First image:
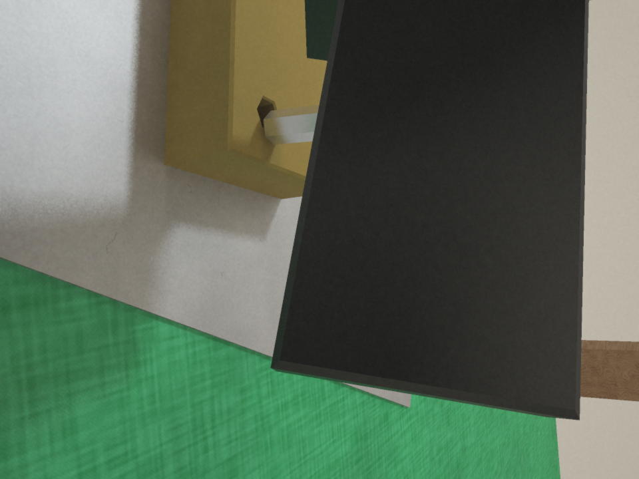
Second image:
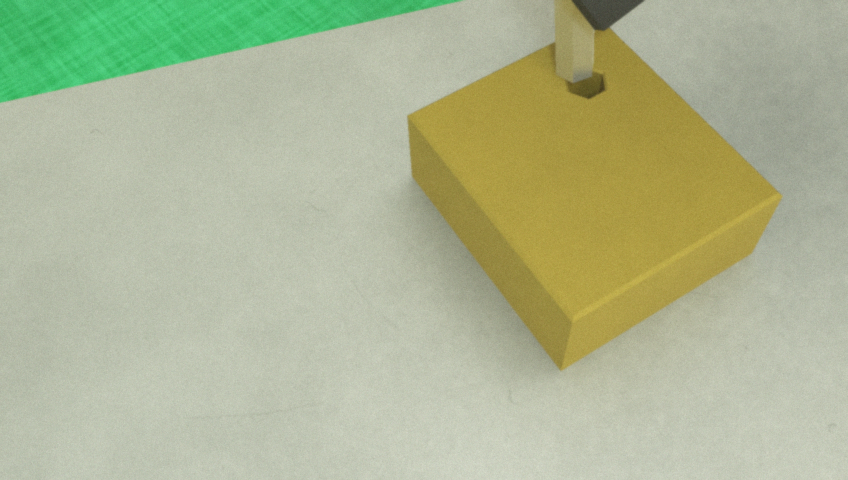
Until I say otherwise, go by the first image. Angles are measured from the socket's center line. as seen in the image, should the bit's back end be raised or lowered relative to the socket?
it should be raised.
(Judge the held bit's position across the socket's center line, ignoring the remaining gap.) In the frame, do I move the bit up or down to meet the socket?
up
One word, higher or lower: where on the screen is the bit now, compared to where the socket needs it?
lower
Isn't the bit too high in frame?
No
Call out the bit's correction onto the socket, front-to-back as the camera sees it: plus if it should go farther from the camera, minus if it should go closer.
+1 mm
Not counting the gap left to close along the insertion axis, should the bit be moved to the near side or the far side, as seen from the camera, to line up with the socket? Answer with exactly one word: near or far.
far
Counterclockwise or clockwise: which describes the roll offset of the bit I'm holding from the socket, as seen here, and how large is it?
Clockwise, 12°.
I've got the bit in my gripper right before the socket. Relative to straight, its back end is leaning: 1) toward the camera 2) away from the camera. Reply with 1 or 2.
2
